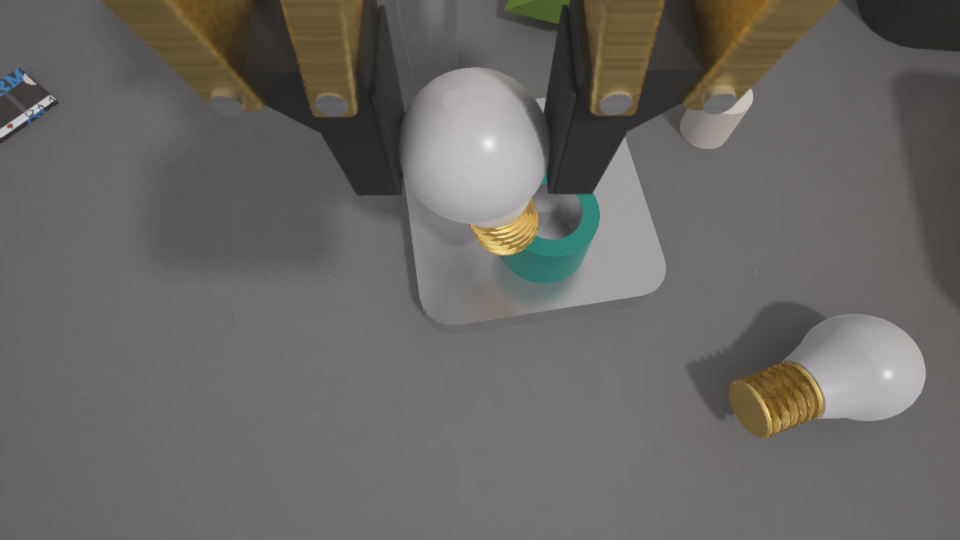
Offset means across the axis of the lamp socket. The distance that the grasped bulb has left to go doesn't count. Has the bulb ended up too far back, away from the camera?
No

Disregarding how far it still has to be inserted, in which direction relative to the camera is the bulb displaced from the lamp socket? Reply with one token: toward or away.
toward

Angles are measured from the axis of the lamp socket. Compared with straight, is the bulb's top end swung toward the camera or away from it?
The top end is swung toward the camera.

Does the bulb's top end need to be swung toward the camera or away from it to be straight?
The top end needs to be swung away from the camera.

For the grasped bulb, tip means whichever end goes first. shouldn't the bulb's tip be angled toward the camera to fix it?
yes

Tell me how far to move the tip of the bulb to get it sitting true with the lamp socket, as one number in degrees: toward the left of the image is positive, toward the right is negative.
13°

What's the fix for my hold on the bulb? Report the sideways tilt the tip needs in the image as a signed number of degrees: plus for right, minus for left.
-13°

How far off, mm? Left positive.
10.7 mm

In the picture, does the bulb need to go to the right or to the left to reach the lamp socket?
It needs to go to the right.

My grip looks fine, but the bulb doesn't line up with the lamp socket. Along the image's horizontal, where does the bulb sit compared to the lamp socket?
To the left of it.
